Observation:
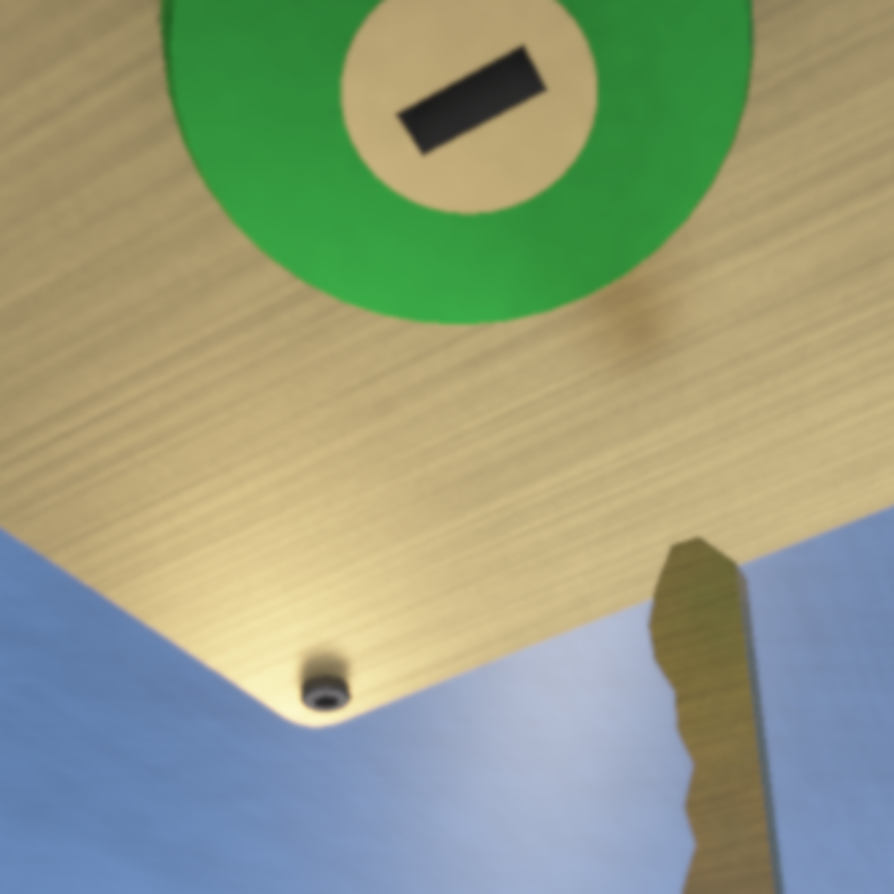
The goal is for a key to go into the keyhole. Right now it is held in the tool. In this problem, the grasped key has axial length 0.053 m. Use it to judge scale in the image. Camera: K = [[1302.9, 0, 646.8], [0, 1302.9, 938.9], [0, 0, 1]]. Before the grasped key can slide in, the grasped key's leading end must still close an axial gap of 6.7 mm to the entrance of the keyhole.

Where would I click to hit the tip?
(691, 548)
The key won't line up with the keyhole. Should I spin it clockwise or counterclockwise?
Spin it 2° clockwise.
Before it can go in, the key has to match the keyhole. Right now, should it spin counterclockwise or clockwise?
clockwise
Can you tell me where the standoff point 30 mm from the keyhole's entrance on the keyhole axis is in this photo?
(560, 585)
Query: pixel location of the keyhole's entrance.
(471, 101)
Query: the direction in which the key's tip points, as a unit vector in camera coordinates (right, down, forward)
[-0.08, -0.95, 0.29]
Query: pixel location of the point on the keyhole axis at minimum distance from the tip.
(489, 197)
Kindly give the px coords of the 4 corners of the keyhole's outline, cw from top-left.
(394, 113), (523, 42), (548, 89), (422, 156)
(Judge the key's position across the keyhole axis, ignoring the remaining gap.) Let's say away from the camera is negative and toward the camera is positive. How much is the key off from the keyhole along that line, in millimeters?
-32.3 mm
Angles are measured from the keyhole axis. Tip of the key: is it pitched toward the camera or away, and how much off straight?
Toward, 2°
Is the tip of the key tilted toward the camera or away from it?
toward
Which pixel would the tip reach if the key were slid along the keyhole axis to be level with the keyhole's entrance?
(674, 474)
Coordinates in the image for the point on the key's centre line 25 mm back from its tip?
(725, 868)
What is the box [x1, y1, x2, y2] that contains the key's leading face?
[671, 535, 710, 560]
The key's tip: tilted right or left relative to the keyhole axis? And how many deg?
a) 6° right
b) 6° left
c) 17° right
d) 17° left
a
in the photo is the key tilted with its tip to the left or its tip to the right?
right
